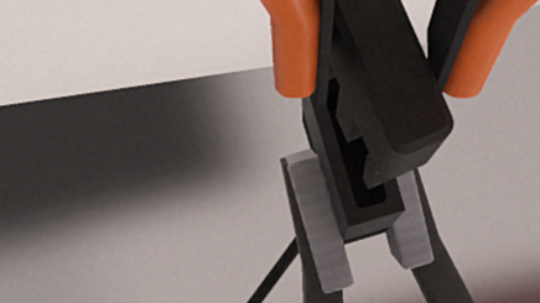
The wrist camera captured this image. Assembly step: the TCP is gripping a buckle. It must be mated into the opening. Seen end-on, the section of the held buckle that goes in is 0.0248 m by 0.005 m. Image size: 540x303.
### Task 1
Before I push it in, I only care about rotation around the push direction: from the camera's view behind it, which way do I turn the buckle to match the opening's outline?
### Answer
Clockwise
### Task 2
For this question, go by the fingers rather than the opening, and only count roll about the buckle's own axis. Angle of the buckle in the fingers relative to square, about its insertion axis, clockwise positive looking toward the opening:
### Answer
-23.8°
